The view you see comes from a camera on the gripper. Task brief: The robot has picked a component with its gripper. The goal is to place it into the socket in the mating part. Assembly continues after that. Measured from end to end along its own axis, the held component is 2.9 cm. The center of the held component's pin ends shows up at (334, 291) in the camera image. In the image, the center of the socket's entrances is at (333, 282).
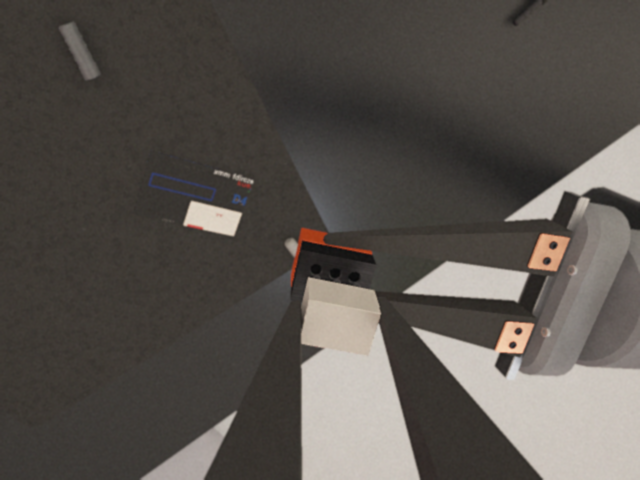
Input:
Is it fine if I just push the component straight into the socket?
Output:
Yes. It's lined up and straight, so push it straight in.

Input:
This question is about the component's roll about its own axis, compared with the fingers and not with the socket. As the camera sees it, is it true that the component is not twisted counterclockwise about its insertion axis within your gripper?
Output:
Yes
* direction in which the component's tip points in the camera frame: [-0.02, -0.34, 0.94]
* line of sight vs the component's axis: 26 degrees

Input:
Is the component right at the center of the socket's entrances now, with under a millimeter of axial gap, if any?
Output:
no
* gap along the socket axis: 8.1 mm
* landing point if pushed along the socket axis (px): (332, 283)
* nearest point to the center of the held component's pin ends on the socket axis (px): (334, 291)
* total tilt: 0 degrees
